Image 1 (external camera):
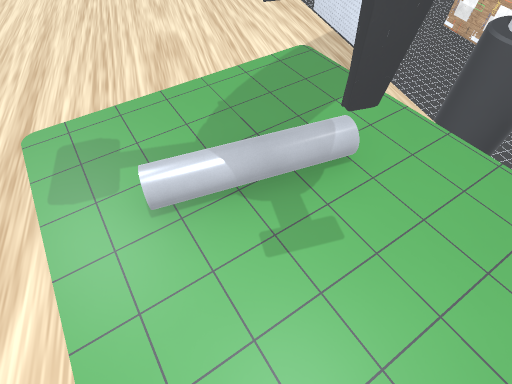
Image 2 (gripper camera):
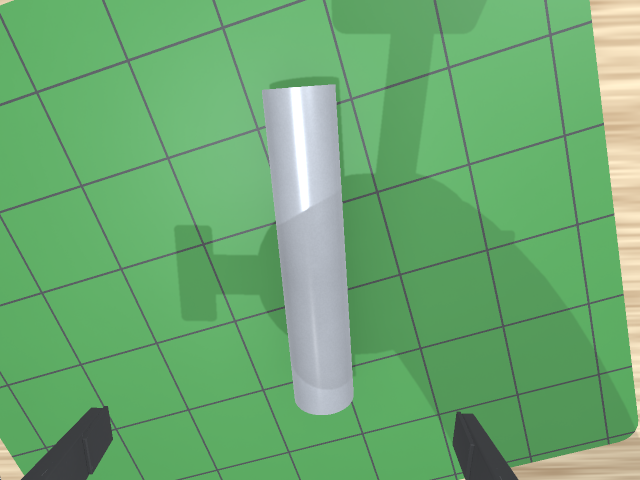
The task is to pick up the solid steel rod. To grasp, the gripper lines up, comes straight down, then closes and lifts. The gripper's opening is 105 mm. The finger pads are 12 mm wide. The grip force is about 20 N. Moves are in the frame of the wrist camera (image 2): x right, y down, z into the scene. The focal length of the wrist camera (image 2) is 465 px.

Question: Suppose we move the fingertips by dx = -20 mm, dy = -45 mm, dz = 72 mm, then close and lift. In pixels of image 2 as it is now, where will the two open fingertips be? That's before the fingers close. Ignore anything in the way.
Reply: [139, 264] and [366, 268]

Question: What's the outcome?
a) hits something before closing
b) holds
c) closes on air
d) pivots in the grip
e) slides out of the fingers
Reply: b
